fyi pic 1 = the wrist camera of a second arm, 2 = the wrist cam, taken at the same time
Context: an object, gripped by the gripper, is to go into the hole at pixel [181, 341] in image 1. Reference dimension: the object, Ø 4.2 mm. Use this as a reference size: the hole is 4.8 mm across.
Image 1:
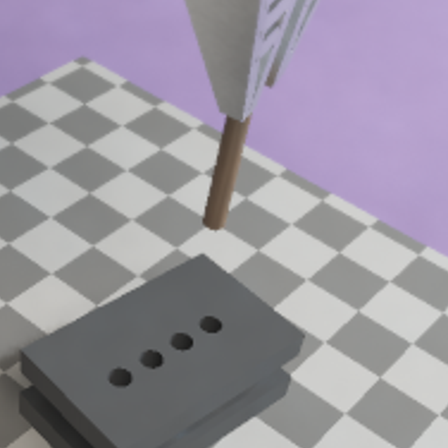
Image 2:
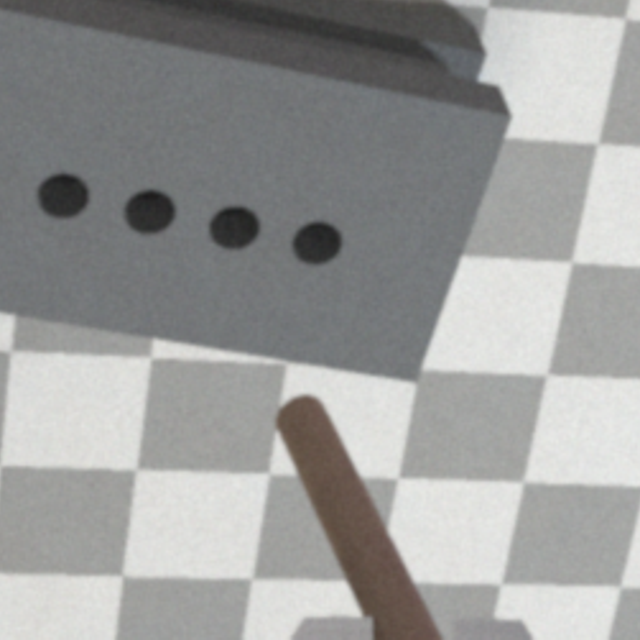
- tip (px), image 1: (212,226)
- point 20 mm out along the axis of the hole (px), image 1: (196,266)
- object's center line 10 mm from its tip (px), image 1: (224,176)
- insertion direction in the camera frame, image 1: [-0.08, 0.71, 0.70]
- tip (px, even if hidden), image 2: (299,413)
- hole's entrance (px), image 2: (234,228)
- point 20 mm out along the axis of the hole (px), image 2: (248,358)
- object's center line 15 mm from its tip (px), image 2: (355,531)
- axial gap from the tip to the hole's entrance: 27.5 mm
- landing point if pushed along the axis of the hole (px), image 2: (272,227)
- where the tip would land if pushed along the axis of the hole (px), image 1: (191,332)
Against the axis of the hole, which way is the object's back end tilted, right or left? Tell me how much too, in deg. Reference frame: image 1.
2 degrees right
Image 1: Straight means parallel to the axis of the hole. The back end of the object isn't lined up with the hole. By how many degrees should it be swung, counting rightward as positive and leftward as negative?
-2°
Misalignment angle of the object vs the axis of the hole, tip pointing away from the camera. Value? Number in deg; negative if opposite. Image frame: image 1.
-11
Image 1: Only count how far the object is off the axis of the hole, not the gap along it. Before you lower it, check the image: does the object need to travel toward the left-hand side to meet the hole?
Yes
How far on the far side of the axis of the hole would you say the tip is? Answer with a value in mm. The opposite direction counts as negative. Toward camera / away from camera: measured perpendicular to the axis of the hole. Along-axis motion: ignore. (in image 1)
3.1
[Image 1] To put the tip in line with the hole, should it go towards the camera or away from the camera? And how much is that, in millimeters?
3.1 mm towards
